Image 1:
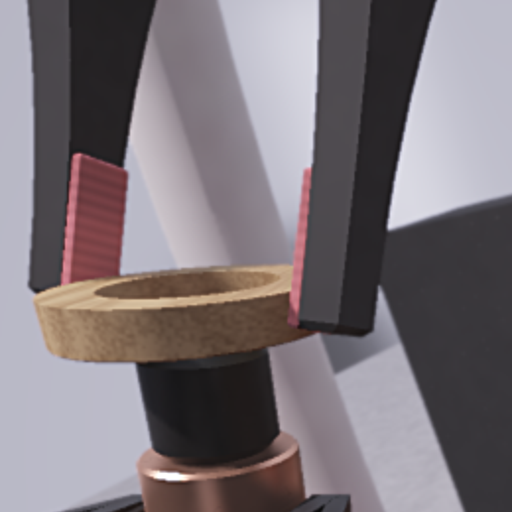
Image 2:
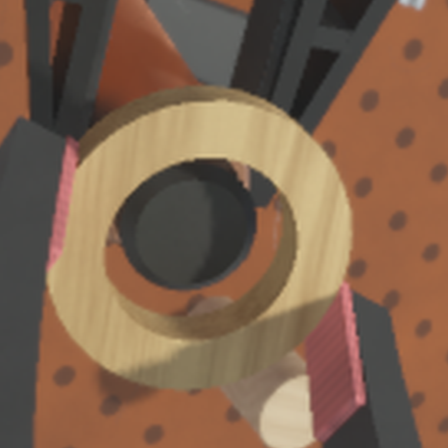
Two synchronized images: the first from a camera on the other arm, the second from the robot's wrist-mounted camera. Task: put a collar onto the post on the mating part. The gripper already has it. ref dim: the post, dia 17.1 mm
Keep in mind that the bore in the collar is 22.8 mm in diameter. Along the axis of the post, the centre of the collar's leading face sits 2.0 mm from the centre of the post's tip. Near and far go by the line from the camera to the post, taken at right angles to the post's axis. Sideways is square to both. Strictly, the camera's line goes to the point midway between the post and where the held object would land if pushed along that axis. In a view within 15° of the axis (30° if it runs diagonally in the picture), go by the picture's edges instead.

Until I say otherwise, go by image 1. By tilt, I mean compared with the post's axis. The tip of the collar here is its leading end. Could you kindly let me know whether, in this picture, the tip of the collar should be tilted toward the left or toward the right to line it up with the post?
The tip should be tilted toward the left.

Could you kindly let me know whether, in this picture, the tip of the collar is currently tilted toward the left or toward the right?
The tip is tilted toward the right.

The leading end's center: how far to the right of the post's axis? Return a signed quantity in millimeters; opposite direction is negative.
0.2

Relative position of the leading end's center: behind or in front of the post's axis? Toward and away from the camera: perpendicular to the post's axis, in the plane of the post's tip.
In front
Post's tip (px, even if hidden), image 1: [201, 342]
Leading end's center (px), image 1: [201, 330]
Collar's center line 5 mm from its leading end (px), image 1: [193, 294]
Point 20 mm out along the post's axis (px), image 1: [176, 195]
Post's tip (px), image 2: [191, 233]
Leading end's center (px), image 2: [190, 230]
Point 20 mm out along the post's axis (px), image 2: [225, 305]
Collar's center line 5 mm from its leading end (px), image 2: [199, 246]
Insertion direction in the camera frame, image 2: [-0.18, -0.36, 0.92]
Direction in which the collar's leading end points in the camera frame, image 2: [-0.21, -0.35, 0.91]
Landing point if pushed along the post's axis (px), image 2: [187, 223]
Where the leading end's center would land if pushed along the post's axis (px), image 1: [203, 344]

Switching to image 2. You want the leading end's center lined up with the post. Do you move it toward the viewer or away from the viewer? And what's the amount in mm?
Away, 1.4 mm

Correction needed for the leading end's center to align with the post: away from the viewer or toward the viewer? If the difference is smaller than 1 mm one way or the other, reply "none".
Away

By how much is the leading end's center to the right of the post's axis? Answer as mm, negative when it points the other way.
0.0
